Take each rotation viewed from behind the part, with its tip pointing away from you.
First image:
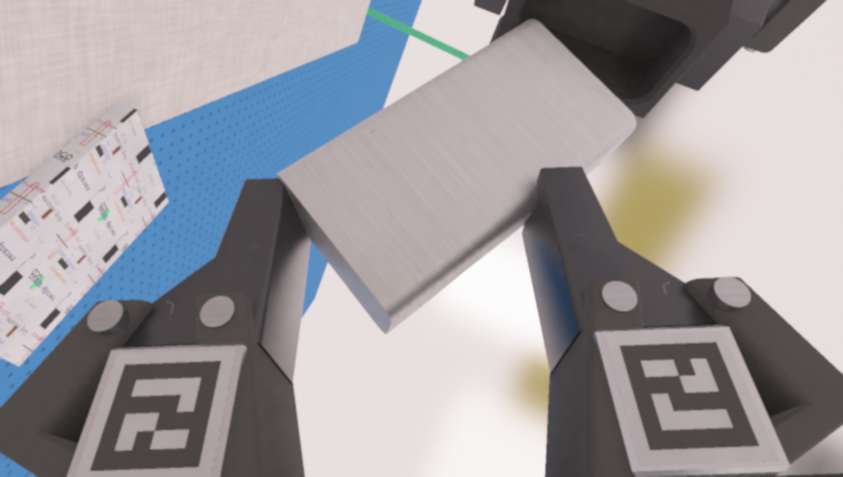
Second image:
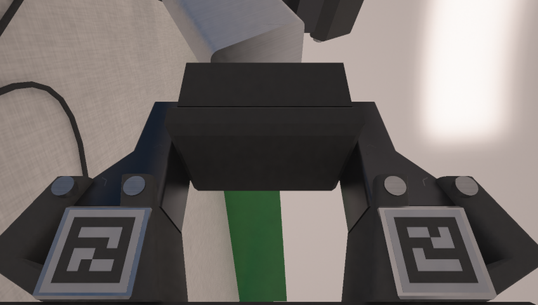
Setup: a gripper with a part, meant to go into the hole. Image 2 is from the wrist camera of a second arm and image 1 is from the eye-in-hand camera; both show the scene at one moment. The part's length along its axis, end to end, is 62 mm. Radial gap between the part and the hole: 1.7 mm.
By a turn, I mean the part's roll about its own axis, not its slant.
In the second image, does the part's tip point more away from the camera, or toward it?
toward

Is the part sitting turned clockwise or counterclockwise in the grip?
clockwise

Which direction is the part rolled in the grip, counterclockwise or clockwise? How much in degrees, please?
12° clockwise
